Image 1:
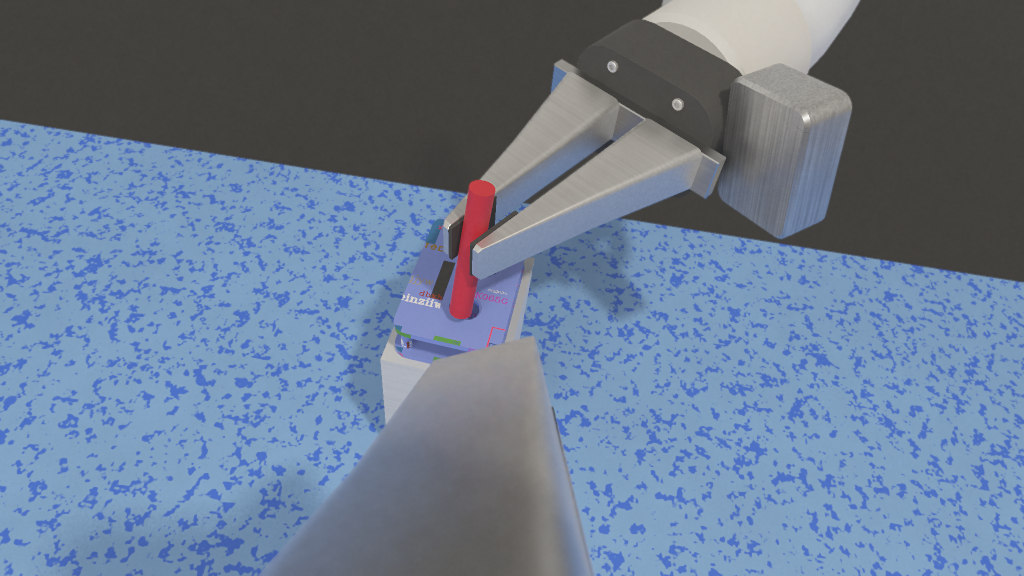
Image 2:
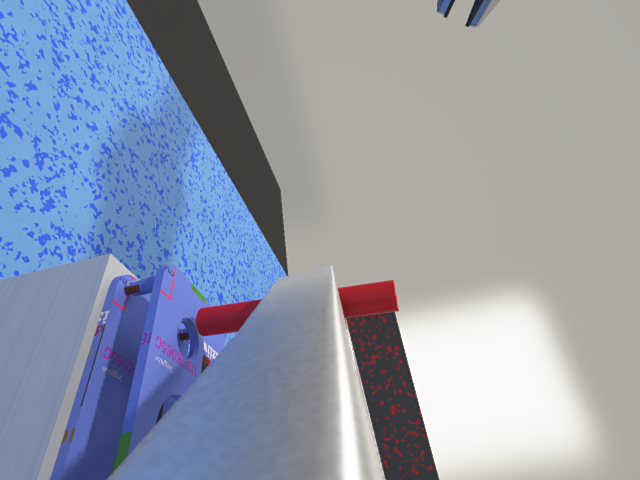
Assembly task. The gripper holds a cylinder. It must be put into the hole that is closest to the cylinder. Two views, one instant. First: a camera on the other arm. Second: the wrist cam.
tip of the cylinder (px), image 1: (460, 310)
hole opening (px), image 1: (465, 307)
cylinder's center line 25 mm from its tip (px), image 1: (468, 266)
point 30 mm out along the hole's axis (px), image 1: (469, 259)
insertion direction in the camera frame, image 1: [-0.10, 0.64, 0.76]
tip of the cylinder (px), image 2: (203, 321)
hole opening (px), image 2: (188, 339)
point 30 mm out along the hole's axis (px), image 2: (279, 320)
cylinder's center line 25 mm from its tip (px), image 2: (275, 311)
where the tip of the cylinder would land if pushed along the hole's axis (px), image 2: (191, 324)
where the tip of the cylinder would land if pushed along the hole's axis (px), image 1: (460, 316)
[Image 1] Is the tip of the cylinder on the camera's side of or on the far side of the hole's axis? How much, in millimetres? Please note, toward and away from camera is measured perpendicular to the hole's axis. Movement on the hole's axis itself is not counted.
5.4 mm to the camera's side
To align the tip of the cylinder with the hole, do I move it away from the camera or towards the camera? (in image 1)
away
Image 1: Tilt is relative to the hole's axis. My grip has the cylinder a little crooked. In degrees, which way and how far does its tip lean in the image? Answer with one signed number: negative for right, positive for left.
4°
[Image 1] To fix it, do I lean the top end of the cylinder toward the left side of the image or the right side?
Left side
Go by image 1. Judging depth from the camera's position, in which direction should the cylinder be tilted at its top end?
Toward the camera's position
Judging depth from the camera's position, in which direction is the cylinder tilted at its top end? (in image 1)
Away from the camera's position
